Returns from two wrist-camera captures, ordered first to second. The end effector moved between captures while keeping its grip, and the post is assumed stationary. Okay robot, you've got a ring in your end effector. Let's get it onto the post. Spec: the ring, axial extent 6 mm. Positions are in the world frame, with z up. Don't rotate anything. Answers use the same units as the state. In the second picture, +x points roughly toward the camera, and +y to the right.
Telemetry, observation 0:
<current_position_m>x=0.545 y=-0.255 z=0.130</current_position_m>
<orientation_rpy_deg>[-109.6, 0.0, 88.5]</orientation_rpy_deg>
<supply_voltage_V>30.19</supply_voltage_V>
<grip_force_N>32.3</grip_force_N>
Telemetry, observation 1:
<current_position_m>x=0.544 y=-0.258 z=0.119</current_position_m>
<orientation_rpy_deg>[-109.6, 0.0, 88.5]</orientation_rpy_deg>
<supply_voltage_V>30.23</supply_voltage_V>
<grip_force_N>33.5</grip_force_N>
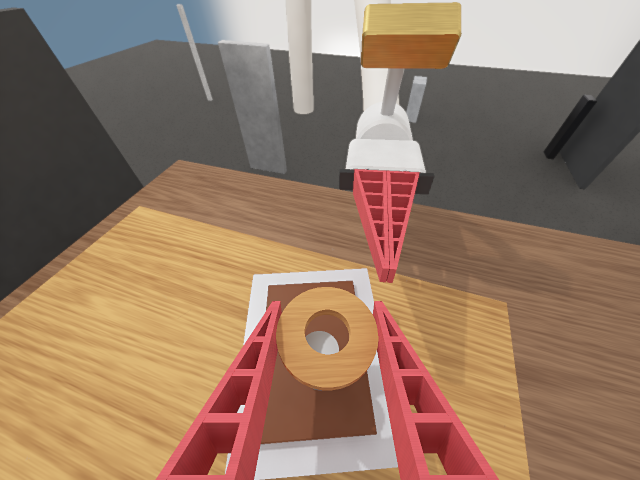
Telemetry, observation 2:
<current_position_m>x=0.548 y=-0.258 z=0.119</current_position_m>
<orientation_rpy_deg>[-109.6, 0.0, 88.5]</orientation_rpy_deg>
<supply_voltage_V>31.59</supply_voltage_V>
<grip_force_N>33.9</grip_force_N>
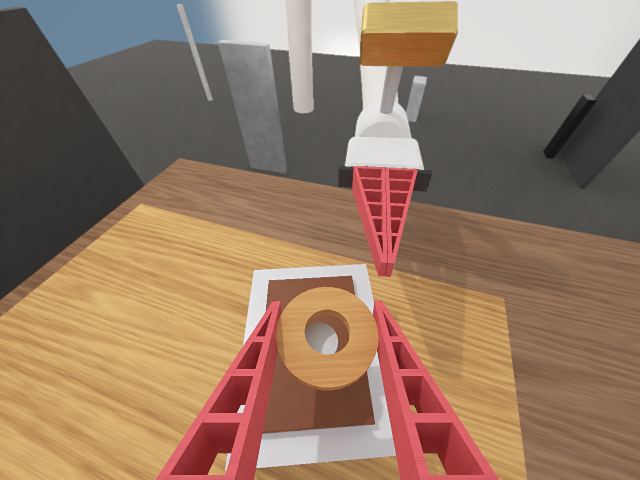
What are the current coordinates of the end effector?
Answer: x=0.548 y=-0.258 z=0.119

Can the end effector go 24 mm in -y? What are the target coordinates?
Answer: x=0.548 y=-0.282 z=0.119

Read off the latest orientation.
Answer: [-109.6, 0.0, 88.5]

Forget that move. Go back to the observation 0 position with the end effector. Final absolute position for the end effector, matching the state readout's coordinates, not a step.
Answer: x=0.545 y=-0.255 z=0.130

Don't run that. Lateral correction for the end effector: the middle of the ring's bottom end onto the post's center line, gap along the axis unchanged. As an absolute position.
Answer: x=0.548 y=-0.263 z=0.119
